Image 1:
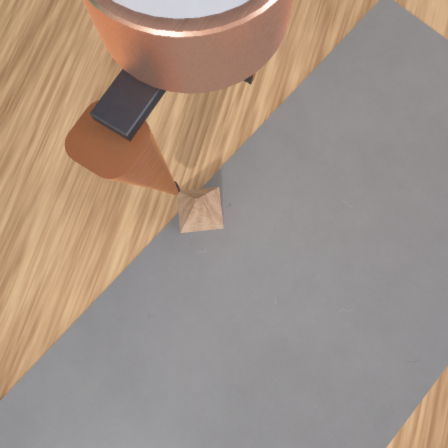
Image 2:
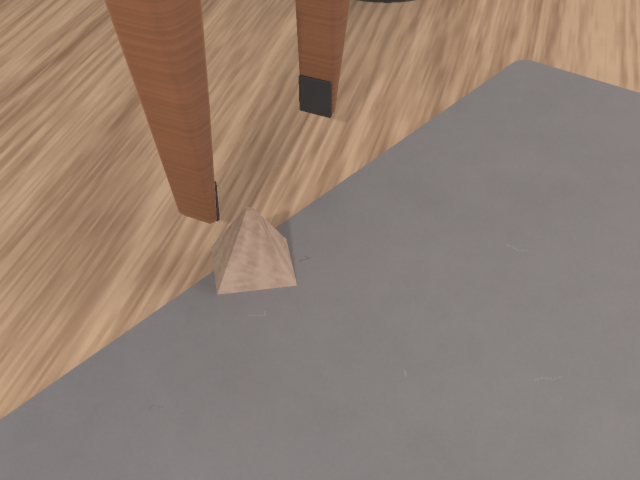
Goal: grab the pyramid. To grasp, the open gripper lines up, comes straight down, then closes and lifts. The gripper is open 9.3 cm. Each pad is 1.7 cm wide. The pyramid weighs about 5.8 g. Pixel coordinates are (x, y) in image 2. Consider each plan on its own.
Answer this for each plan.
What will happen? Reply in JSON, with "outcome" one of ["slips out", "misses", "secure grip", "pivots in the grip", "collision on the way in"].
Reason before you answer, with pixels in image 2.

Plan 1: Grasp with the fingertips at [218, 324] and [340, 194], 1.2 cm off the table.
Way in: clear.
The fingers overlap it by 0.7 cm from their tips.
They meet a corner or a slope.
That's too steep for friction to hold.
Answer: {"outcome": "slips out"}

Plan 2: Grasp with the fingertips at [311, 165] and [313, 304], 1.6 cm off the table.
Way in: clear.
Between the pads: nothing. They close 0.8 cm to the side of it.
Answer: {"outcome": "misses"}
